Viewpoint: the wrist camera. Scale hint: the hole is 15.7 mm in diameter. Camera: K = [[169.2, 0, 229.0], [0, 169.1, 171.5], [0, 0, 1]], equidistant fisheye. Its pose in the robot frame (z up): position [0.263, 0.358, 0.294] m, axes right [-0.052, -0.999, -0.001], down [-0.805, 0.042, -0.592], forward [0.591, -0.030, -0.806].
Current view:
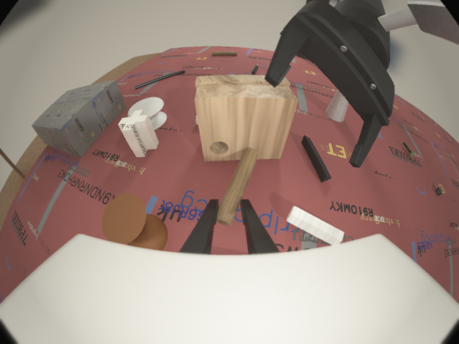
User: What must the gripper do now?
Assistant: Tilt the grasped pin's rear end 24° right, pivoting on its tip. Move the grasped pin 27.2 mm left and 6.9 mm toward the camera. Then push it straight in.

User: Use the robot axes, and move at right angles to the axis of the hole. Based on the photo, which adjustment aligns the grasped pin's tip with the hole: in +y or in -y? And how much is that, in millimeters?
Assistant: +y, 27.7 mm

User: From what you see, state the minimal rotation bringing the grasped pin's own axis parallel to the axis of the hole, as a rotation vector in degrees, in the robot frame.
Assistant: [0, 1, 24]

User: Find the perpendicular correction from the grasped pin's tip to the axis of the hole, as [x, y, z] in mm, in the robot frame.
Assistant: [0.0, 27.7, 4.1]

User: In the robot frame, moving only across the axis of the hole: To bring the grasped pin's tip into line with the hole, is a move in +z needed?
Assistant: Yes

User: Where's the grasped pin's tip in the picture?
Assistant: (251, 152)

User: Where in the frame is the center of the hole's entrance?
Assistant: (219, 148)

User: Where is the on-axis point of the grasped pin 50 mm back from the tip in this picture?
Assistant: (230, 202)

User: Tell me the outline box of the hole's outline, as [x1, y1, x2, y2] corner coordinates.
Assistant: [209, 141, 228, 154]

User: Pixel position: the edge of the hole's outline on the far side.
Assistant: (220, 154)

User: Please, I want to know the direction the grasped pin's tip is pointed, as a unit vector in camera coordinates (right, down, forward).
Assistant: [0.37, -0.76, 0.54]

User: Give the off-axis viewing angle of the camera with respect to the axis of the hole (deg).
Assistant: 46°

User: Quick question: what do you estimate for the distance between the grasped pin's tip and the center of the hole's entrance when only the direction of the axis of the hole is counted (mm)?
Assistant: 2.1 mm

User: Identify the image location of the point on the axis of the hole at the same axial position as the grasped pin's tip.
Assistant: (219, 150)

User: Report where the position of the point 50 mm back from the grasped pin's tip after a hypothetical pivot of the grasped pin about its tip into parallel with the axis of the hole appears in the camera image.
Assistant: (261, 205)

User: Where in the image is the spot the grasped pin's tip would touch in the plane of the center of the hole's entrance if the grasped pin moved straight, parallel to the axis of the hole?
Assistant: (251, 150)
